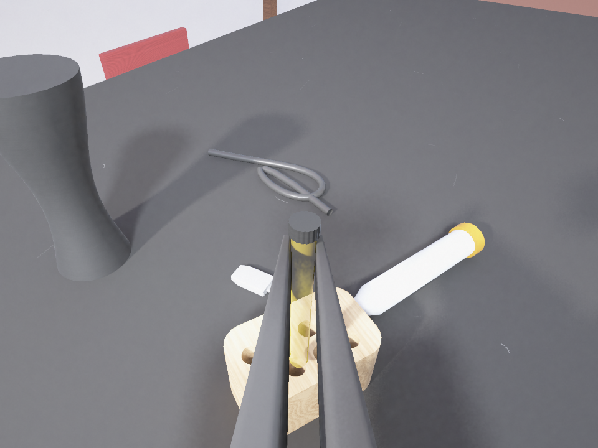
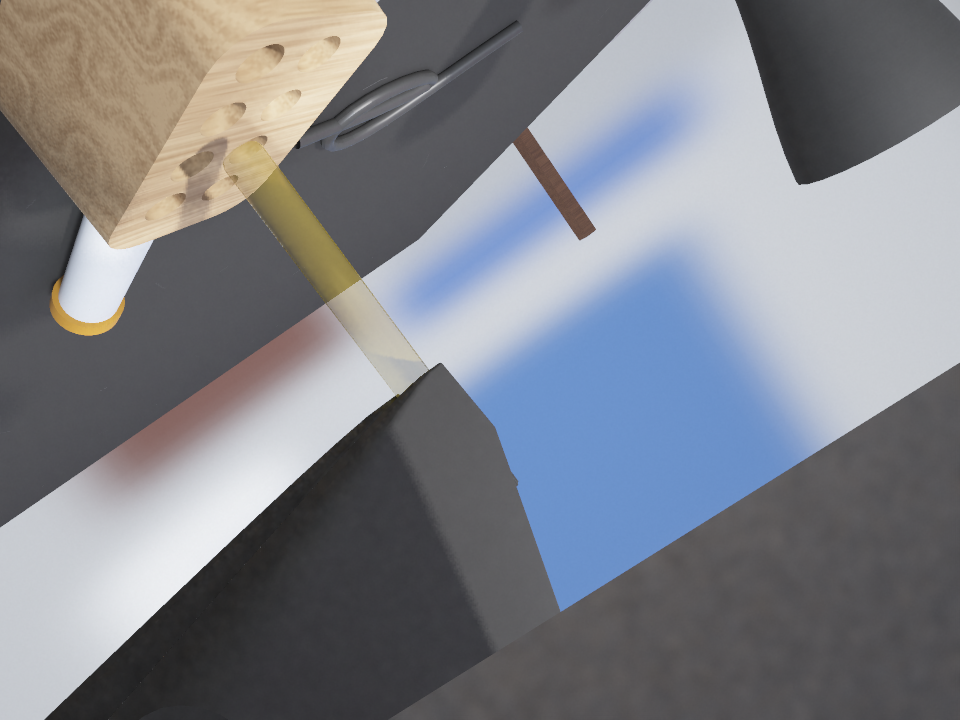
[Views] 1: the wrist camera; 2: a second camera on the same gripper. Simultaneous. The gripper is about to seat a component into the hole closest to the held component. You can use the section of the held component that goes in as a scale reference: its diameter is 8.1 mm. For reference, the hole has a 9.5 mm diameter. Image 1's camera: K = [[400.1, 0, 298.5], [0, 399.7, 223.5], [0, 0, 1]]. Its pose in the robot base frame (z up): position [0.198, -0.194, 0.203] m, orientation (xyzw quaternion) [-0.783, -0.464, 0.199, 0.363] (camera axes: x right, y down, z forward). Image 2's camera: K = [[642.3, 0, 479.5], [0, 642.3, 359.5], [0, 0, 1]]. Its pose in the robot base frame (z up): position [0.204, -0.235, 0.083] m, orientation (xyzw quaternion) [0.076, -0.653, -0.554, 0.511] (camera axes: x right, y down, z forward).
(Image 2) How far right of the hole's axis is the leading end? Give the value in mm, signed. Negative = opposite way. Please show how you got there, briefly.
Leading end at (240, 153), hole at (223, 119)
Gap along the axis ≈ 6.3 mm
Pushed straight in, it lands at (217, 123)
Its miss has a component of 7.0 px left
Scale that way ≈ 5.64 px/mm
Offset = 7.0 / 5.64 = 1.2 mm
So: -1.2
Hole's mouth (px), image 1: (295, 366)
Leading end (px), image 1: (298, 360)
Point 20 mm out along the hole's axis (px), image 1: (296, 341)
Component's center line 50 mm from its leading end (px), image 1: (301, 285)
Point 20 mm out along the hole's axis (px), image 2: (293, 212)
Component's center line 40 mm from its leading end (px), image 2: (375, 332)
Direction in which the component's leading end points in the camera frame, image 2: [-0.58, -0.80, -0.14]
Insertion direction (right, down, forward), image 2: [-0.58, -0.80, -0.14]
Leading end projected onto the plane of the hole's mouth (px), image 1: (298, 367)
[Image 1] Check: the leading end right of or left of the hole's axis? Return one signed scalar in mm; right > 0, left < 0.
1.2
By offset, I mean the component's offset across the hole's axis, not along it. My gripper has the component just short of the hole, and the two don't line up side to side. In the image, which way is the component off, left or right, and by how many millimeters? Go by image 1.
Right, 1.2 mm
